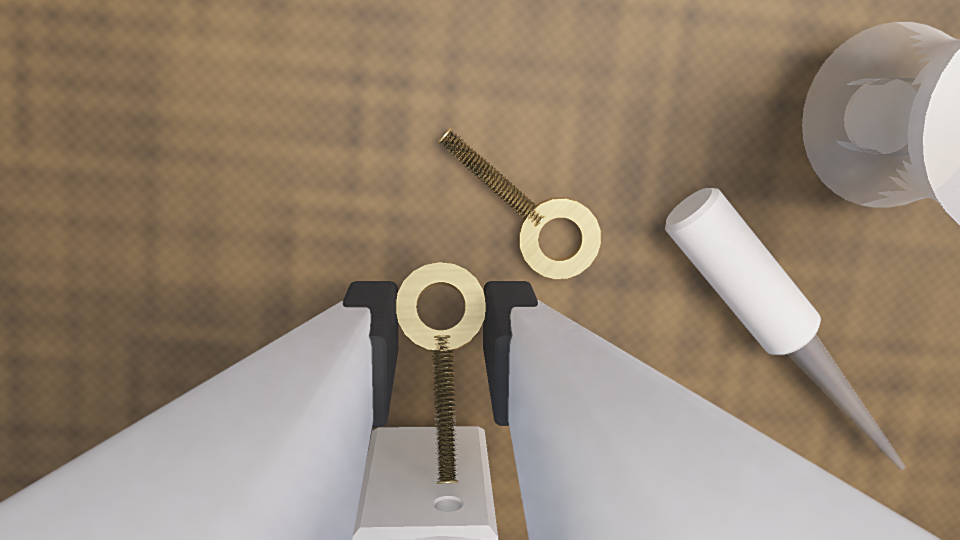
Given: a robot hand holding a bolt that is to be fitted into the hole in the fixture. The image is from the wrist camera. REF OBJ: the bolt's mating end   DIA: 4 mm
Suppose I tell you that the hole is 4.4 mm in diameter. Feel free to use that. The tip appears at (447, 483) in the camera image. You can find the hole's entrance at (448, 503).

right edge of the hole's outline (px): (461, 503)
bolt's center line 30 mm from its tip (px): (441, 310)
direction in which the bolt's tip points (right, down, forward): [0.05, 0.97, -0.24]
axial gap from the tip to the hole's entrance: 2 mm
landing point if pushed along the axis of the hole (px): (447, 491)
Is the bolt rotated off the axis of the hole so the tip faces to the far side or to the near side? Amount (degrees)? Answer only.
near side, 27 degrees
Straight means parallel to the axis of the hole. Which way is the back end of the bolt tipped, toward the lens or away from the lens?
Away from the lens
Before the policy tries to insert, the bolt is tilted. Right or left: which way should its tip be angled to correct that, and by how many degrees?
Left, 2 degrees
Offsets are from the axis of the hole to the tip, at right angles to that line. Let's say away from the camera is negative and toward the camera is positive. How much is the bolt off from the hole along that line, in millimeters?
-4 mm
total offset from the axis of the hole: 4 mm
